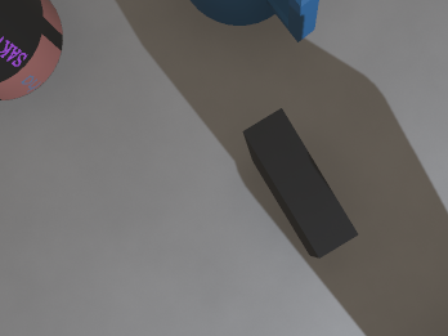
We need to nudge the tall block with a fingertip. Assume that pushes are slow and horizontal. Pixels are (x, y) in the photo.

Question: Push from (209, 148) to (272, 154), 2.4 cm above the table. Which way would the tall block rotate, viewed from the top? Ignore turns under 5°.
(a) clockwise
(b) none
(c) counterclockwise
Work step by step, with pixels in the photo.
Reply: In the photo, it goes mostly right.
The center of mass is at (297, 192). Projected to the push's height, it's at (296, 196).
The push's line passes above the center of mass.
Pushing right, above the center of mass, turns it clockwise.
Answer: a
